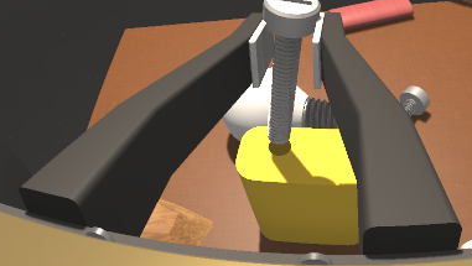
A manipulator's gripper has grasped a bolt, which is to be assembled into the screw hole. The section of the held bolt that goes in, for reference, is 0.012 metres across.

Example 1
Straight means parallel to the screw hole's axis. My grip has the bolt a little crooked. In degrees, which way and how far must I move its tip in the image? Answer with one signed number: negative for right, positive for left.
-11°

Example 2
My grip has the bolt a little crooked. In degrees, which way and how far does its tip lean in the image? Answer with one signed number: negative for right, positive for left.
11°

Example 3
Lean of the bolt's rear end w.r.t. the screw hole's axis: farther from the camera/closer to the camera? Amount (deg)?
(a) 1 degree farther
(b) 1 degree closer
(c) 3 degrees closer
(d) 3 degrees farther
d
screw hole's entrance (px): (279, 146)
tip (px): (278, 136)
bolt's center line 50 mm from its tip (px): (286, 59)
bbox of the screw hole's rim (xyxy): [268, 137, 291, 155]
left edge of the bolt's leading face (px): (267, 136)
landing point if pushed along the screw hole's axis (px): (281, 148)
